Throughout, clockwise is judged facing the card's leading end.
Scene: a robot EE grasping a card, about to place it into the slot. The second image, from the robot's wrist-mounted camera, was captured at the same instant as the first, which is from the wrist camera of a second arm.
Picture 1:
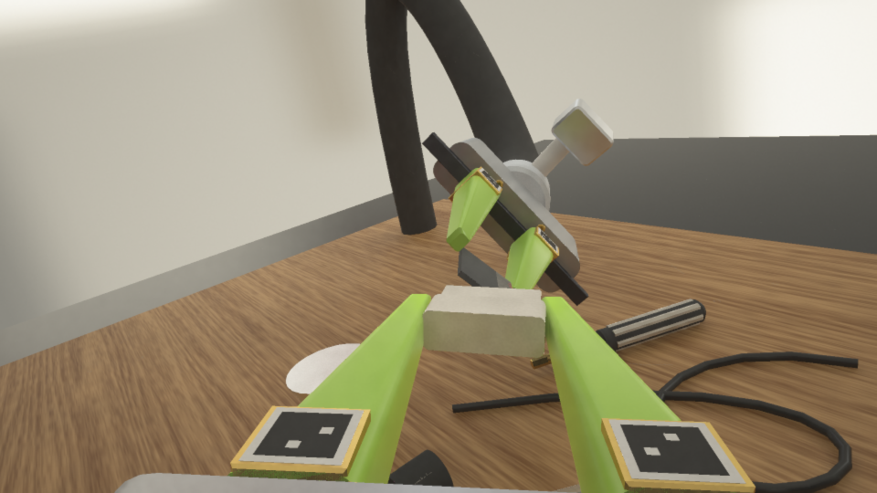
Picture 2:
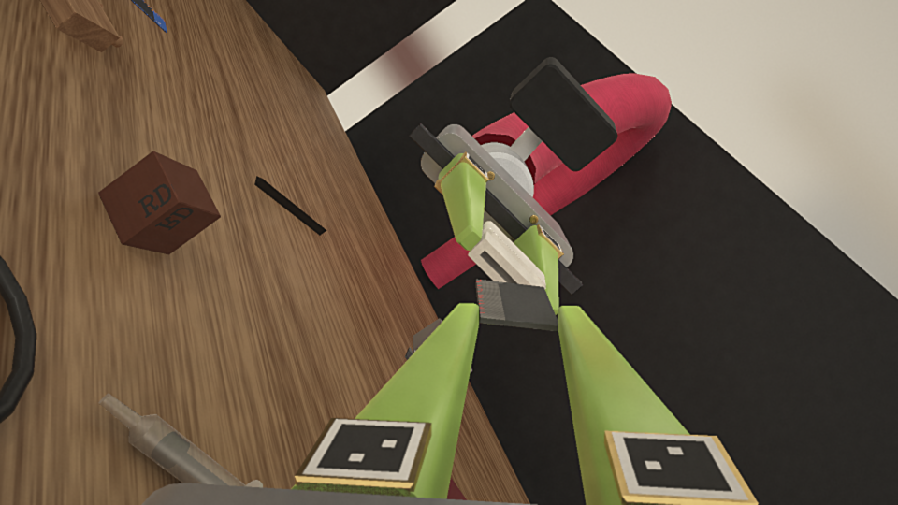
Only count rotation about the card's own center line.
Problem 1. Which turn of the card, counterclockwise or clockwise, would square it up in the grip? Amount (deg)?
8° clockwise
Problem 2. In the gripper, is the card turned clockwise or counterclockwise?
Counterclockwise
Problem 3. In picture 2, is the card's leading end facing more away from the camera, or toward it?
Away
